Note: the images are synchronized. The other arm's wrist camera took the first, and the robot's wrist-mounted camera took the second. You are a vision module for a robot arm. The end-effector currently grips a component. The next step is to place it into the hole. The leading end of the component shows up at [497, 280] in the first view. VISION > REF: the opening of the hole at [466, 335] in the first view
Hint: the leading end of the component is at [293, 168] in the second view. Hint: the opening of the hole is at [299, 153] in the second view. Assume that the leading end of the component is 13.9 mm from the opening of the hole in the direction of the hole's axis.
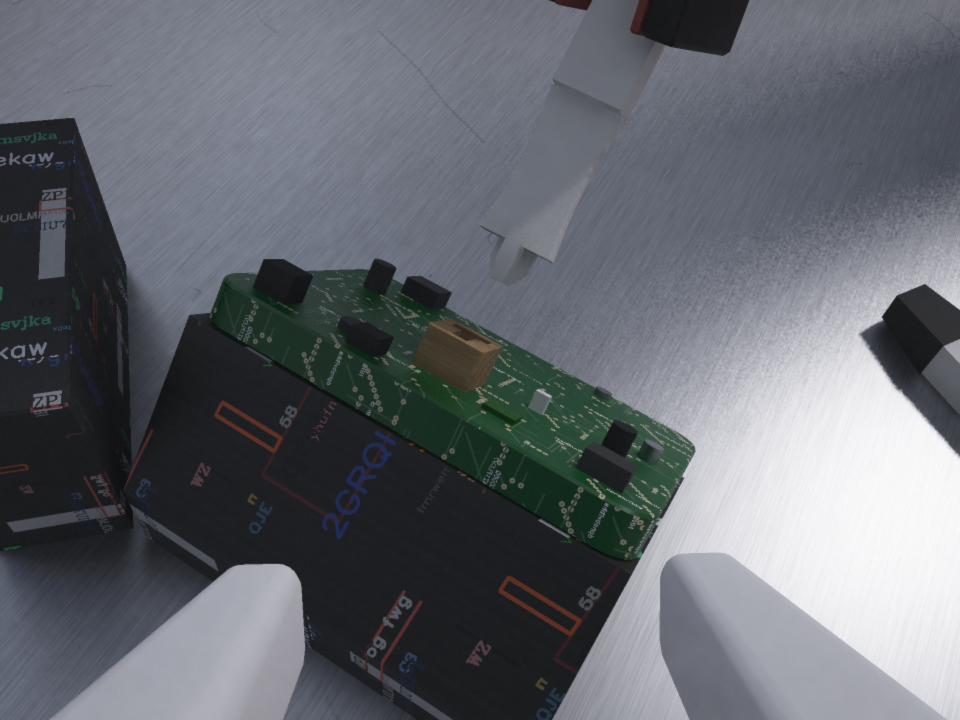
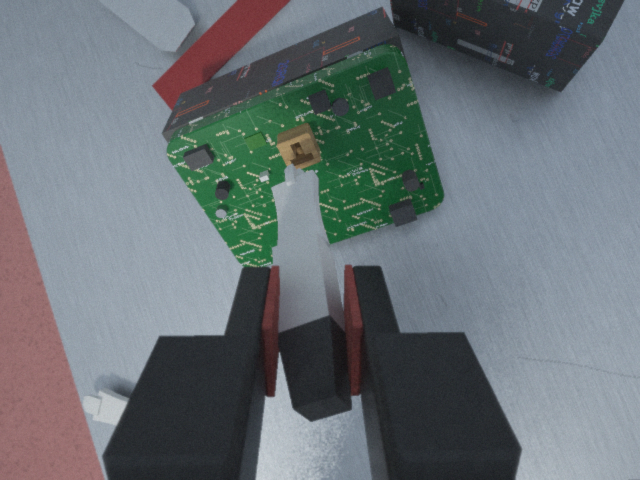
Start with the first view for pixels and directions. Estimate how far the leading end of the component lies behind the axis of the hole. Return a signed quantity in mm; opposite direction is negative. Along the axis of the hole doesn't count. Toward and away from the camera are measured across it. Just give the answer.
-2.3
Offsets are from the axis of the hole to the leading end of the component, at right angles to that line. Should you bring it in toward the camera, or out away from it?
Out away from it
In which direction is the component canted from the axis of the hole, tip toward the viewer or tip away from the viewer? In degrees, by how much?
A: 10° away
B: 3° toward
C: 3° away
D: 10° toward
D
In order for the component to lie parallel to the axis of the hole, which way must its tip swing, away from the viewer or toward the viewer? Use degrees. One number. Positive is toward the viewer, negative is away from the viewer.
-10
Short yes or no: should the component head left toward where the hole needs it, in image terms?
Yes
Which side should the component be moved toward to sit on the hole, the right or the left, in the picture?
left
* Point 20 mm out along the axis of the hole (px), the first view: [505, 250]
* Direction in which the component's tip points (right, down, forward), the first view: [-0.46, 0.89, 0.07]
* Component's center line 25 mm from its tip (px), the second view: [299, 216]
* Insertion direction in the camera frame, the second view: [-0.04, -0.62, 0.78]
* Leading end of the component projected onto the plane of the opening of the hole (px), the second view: [293, 150]
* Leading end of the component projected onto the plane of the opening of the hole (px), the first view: [470, 339]
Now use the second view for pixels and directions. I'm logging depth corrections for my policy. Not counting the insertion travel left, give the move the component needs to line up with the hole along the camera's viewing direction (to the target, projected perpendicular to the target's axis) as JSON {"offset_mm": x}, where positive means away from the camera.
{"offset_mm": 1.0}
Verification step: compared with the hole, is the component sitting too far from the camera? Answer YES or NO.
NO
